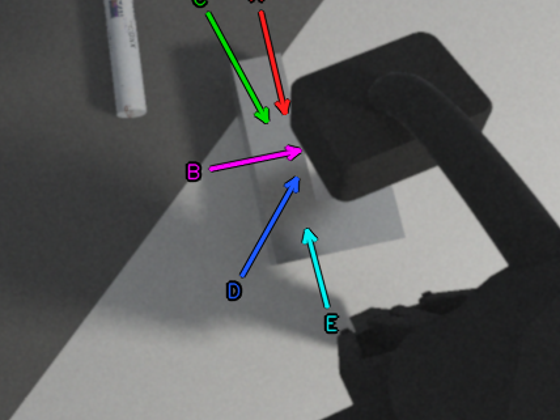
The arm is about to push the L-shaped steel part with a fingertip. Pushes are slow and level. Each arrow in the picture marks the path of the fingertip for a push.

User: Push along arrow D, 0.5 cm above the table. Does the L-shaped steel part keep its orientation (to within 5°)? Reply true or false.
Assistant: false
